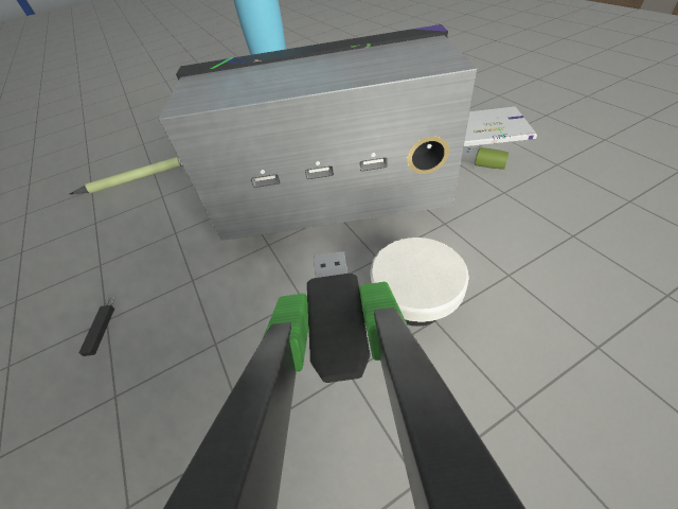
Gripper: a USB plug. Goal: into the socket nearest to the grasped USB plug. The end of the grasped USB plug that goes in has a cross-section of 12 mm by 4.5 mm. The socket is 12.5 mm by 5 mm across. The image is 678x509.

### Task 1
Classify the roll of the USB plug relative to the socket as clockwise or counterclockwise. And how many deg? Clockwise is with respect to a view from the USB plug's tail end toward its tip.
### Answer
0.0°
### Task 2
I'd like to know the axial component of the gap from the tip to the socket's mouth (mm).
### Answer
51.1 mm
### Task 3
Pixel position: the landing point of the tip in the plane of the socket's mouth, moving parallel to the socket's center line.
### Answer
(321, 179)
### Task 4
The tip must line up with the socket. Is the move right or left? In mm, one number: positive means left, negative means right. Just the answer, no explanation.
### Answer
0.5
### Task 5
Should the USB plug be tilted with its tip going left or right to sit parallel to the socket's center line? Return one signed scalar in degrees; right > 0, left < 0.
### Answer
-0.2
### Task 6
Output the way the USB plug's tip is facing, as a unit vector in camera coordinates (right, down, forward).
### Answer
[-0.09, -0.76, 0.65]
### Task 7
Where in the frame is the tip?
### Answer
(329, 256)
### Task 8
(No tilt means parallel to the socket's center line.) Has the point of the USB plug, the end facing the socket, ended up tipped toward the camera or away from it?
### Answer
Toward the camera
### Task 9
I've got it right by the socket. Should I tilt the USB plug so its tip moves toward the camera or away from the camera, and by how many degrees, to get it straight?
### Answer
Tip away from the camera, 1.7°
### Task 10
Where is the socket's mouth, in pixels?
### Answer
(319, 172)
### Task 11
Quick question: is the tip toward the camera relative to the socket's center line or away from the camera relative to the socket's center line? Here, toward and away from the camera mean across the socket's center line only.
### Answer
away
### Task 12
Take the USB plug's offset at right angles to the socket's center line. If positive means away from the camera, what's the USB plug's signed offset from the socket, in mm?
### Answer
+4.2 mm
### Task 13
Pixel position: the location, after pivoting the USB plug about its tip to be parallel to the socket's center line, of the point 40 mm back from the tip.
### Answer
(340, 351)
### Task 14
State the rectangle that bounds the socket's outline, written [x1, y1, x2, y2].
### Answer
[305, 166, 333, 179]
